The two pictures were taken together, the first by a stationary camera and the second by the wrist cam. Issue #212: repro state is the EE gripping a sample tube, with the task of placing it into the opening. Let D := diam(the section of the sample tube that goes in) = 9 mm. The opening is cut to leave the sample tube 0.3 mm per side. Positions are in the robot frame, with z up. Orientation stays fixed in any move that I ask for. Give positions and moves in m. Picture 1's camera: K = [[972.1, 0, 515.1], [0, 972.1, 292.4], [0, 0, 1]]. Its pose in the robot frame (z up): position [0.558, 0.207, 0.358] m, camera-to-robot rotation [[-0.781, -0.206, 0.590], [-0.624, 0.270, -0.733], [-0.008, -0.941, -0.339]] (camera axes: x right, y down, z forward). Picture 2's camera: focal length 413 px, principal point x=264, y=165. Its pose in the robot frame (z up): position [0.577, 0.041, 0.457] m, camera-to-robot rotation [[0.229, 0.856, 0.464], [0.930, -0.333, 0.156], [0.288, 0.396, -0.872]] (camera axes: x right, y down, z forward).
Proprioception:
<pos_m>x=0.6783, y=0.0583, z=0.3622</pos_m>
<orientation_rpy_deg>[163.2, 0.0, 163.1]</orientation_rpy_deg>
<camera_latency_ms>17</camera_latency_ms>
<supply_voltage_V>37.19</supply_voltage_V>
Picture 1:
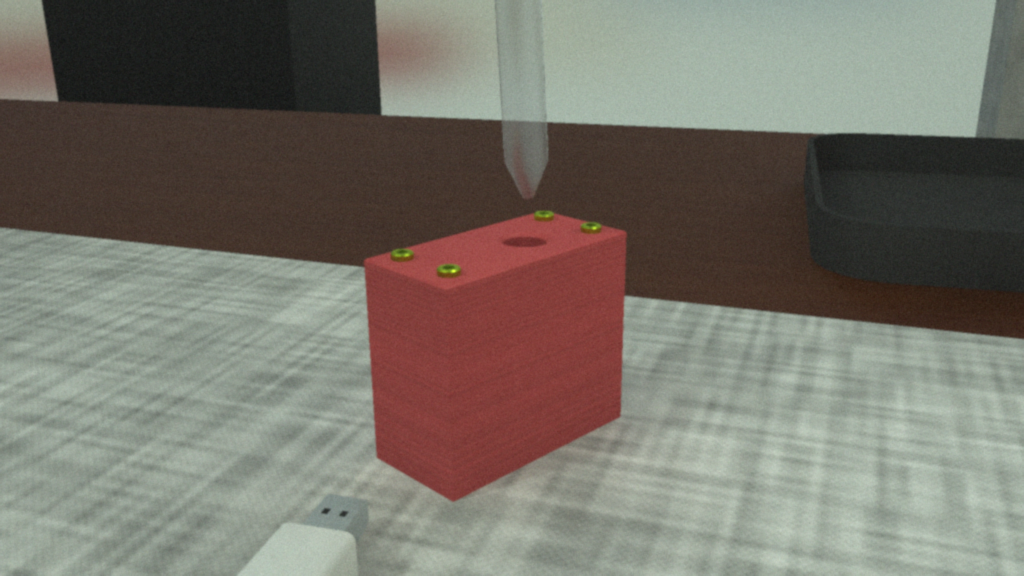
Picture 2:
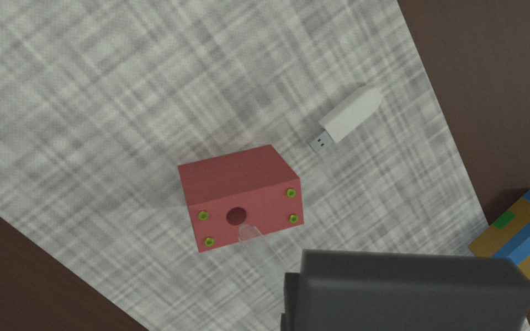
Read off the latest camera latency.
17 ms
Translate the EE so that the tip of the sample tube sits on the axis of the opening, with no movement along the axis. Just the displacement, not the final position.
x=0.0013, y=-0.0003, z=0.0000
